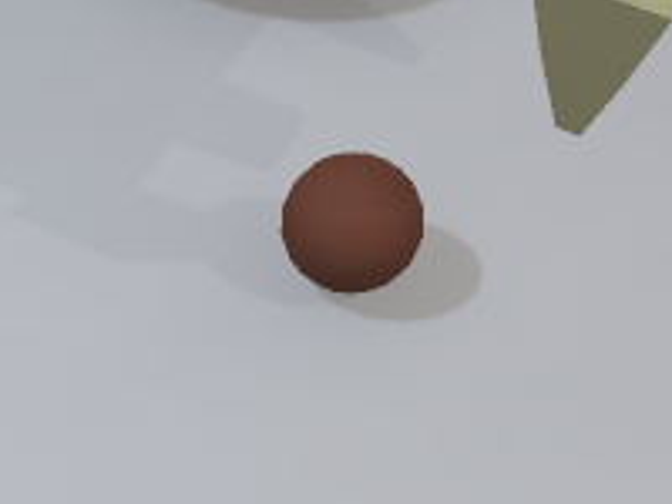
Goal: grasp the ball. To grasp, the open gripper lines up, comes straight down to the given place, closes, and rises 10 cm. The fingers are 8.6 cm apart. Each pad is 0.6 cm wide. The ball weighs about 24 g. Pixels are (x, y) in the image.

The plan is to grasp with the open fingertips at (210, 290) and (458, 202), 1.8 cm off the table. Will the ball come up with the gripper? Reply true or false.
true
